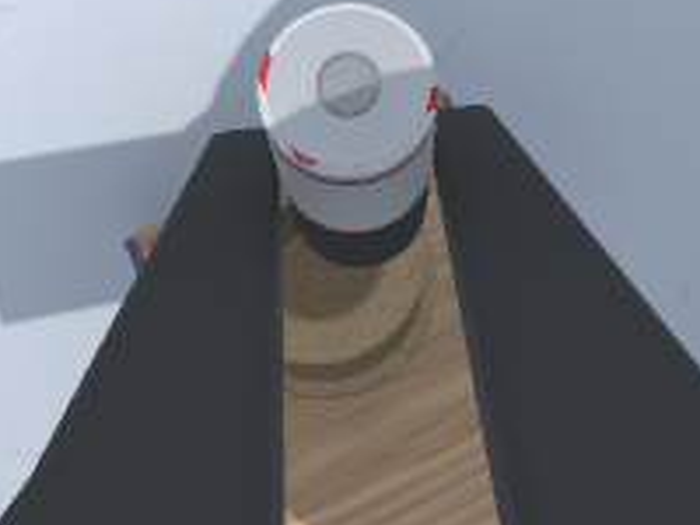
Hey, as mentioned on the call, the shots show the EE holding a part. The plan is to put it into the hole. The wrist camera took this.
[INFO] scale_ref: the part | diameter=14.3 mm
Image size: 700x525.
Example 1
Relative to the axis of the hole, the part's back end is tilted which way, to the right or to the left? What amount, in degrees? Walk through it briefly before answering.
Leading end at [359, 201]
50 mm back along its center line: [348, 87]
If it were straight, that would be at [348, 87]
The difference has a component of 0.0 px to the left
At about 12.76 px/mm, that's 0.0 / 12.76 = 0.0 mm
Its back end leans asin(0.0 / 50) = 0° that way
=> 0°
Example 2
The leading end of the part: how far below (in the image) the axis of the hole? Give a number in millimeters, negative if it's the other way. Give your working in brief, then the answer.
Leading end at [359, 201], hole at [318, 255]
Gap along the axis ≈ 34.2 mm
Pushed straight in, it lands at [364, 251]
Its miss has a component of 5.0 px toward the top of the picture
Scale that way ≈ 7.95 px/mm
Offset = 5.0 / 7.95 = 0.6 mm
=> -0.6
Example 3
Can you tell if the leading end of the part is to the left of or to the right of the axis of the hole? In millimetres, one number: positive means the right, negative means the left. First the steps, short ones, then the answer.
Leading end at [359, 201], hole at [318, 255]
Gap along the axis ≈ 34.2 mm
Pushed straight in, it lands at [364, 251]
Its miss has a component of 46.1 px to the right
Scale that way ≈ 8.03 px/mm
Offset = 46.1 / 8.03 = 5.7 mm
=> 5.7
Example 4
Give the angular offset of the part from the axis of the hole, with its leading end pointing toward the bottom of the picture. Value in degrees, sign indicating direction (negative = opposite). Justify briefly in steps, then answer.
Leading end at [359, 201]
50 mm back along its center line: [348, 87]
If it were straight, that would be at [348, 87]
The difference has a component of 0.0 px toward the bottom of the picture
At about 12.3 px/mm, that's 0.0 / 12.3 = 0.0 mm
Its back end leans asin(0.0 / 50) = 0° that way
=> 0
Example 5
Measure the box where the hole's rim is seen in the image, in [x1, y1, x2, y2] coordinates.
[255, 194, 380, 317]
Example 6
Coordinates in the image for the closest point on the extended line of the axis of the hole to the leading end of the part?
[305, 206]
